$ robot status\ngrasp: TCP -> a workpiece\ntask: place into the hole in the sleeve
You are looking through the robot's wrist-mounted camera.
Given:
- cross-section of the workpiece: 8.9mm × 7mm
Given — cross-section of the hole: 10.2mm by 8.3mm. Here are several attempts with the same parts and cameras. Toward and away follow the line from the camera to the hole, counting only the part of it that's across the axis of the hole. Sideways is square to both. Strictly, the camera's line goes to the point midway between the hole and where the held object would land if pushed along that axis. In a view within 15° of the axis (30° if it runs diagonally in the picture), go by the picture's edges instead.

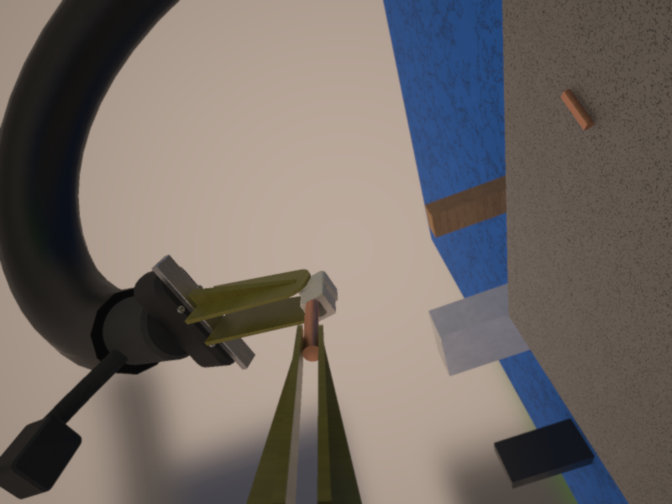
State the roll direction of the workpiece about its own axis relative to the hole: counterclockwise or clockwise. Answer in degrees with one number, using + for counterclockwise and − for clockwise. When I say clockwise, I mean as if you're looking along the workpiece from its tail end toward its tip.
-31

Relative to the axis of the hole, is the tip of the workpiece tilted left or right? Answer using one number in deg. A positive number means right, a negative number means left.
0

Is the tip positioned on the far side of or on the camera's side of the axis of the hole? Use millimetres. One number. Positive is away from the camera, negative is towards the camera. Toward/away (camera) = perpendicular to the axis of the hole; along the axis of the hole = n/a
-3.7

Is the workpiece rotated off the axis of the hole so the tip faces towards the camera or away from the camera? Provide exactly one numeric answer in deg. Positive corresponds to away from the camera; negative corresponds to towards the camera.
0

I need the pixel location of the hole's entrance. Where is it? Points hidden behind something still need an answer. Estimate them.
(318, 309)

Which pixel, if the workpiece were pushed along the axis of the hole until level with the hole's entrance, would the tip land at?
(313, 303)

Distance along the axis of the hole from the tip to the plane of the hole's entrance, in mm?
3.0 mm

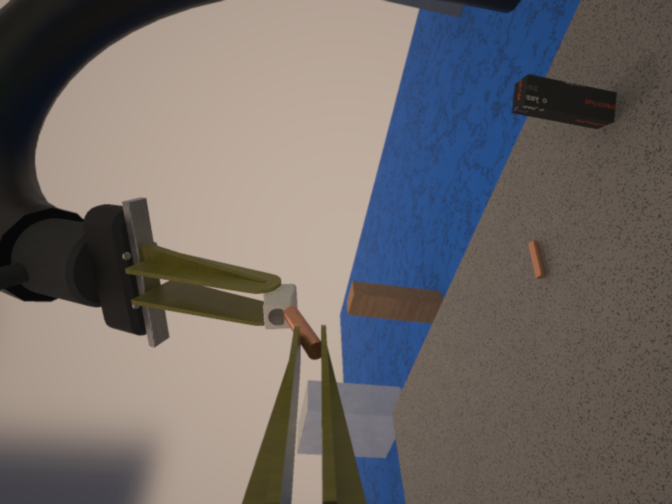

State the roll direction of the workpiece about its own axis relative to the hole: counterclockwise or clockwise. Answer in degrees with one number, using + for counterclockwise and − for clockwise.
0

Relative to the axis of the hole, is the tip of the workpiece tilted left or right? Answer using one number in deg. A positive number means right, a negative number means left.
-21

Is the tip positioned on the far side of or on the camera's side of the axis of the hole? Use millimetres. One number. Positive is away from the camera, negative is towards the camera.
-4.0

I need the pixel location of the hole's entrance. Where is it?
(277, 317)

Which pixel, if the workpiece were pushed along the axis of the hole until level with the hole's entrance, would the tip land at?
(291, 312)

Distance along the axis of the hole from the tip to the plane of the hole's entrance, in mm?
1.4 mm

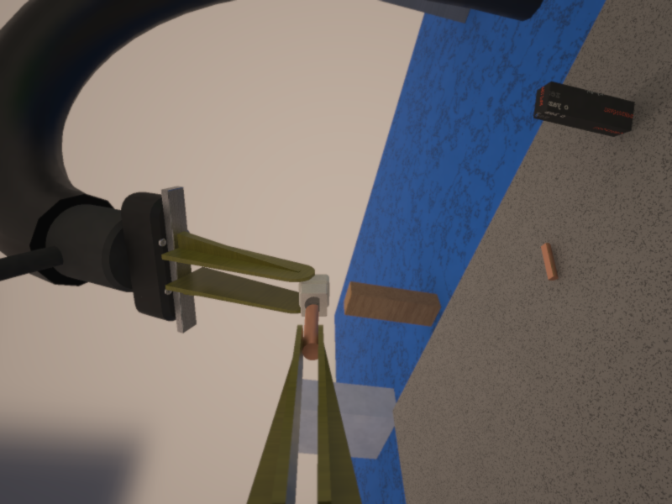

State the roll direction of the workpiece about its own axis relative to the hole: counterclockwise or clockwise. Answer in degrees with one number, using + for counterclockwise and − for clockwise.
0

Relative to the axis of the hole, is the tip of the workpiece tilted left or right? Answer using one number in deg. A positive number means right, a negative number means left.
0

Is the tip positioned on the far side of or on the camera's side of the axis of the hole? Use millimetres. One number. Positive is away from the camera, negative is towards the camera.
0.0

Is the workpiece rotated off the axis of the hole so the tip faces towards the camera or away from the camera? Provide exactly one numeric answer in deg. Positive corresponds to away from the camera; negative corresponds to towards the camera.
0

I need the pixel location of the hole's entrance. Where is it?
(313, 305)

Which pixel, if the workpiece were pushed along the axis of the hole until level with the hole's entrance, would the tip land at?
(313, 305)

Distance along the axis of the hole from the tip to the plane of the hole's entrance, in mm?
7.8 mm

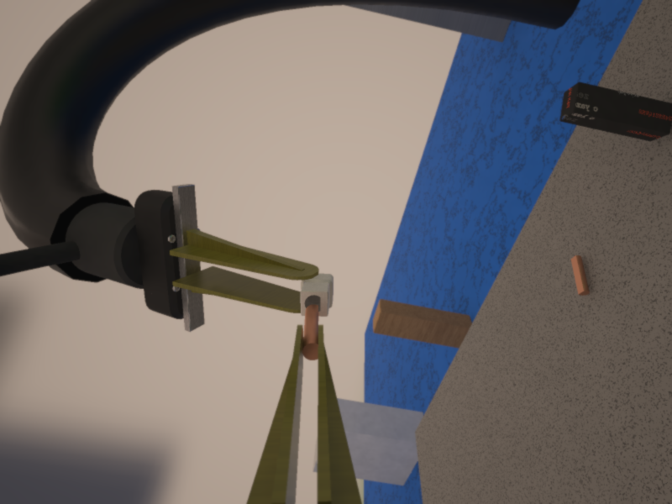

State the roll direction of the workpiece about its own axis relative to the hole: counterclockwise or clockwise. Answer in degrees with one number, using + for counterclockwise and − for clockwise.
0

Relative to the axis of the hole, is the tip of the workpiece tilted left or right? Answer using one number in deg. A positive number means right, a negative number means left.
-5

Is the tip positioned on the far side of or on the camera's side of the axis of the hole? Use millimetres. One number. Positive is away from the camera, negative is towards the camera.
4.1

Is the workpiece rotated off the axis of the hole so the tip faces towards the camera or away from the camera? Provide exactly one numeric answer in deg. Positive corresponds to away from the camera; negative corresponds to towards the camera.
-1

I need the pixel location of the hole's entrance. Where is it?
(314, 303)

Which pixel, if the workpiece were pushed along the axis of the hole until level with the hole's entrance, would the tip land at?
(313, 311)

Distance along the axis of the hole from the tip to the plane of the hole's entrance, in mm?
0.9 mm

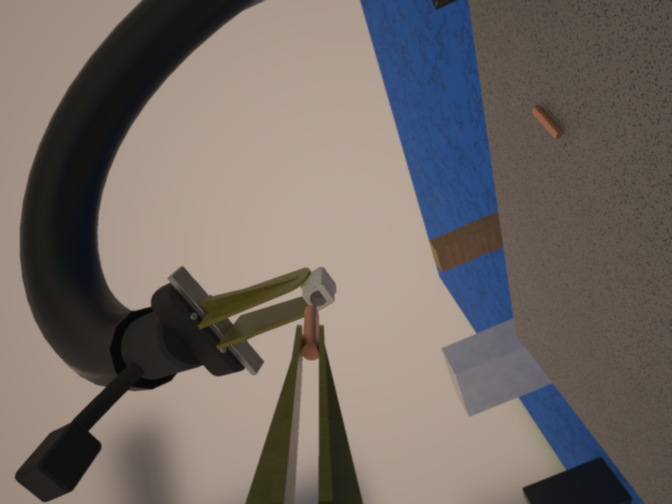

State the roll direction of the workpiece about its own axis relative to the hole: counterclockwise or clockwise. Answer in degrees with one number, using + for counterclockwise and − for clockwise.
-21

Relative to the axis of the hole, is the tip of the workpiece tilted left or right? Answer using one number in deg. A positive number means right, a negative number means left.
0

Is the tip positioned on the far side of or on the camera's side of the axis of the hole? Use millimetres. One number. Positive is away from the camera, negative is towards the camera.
-4.3

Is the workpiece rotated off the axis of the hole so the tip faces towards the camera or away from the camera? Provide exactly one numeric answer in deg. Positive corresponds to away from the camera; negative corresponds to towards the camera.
0

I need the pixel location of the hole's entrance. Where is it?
(318, 298)

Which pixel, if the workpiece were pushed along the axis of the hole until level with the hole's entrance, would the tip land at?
(313, 291)

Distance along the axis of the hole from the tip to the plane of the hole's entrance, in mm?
24.6 mm

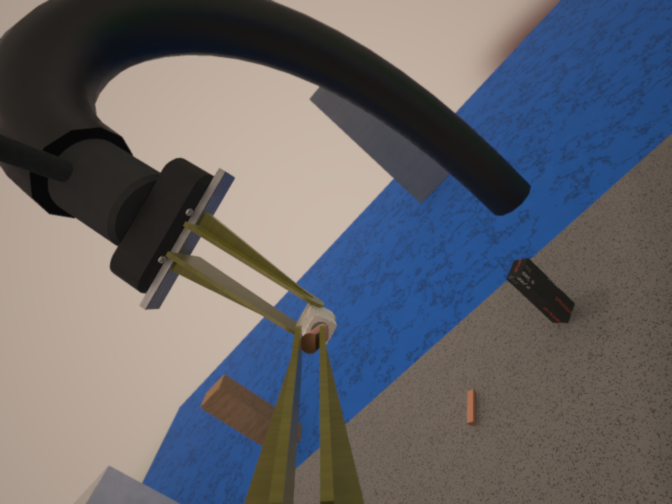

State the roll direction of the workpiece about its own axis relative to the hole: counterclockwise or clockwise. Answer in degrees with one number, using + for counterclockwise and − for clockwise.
30

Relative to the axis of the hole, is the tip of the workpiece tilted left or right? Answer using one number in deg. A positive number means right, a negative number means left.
12

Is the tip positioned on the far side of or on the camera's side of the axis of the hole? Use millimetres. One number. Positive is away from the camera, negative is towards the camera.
-1.1

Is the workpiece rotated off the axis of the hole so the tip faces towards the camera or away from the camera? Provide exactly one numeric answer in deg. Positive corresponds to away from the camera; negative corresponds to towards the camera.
17

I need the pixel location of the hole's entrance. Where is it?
(320, 330)

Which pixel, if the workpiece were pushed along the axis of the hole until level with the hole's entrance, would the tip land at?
(321, 327)

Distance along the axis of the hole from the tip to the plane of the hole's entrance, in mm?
7.8 mm

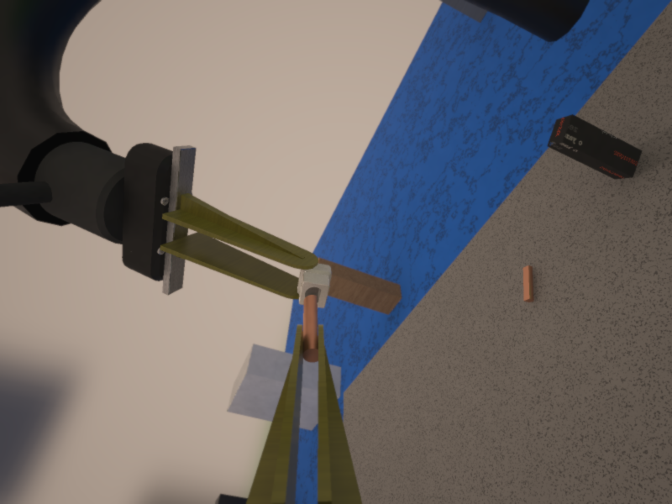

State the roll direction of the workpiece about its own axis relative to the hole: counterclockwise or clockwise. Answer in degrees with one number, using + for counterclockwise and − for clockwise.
13

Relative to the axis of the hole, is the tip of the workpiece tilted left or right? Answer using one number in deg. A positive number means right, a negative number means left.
-1

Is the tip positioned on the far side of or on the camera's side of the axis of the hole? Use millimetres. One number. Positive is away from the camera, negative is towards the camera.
-2.0

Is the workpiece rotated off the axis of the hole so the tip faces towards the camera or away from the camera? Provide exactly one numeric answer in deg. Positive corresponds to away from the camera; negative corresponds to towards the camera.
-10

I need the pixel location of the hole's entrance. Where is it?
(314, 295)

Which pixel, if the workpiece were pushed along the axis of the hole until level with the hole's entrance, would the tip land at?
(312, 291)

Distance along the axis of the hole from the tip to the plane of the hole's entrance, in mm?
10.0 mm
